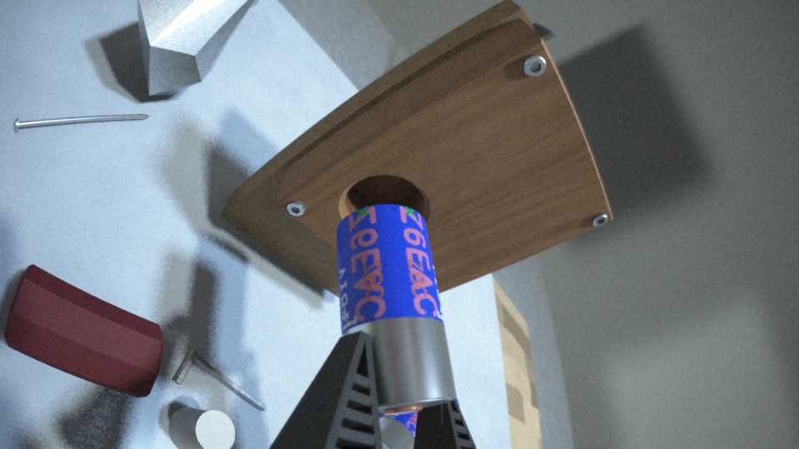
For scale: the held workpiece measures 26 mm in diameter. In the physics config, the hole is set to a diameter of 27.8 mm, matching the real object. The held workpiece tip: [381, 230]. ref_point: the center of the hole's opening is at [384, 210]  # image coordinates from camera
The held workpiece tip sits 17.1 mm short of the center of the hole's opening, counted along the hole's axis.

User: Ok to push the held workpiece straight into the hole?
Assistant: Not yet. Swing the held workpiece's rear end 8 degrees left and 10 degrees toward the camera, pivoting on its tip. Shift the held workpiece 1 mm right and 9 mm away from the camera. Then slide it straight in.
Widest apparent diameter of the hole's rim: 81 px
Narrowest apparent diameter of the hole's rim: 58 px
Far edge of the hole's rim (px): [382, 237]
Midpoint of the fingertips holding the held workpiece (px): [399, 359]
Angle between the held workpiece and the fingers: 13 degrees
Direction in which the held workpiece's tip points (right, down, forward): [-0.12, -0.83, 0.54]
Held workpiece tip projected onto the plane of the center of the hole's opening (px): [383, 191]
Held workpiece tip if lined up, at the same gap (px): [382, 249]
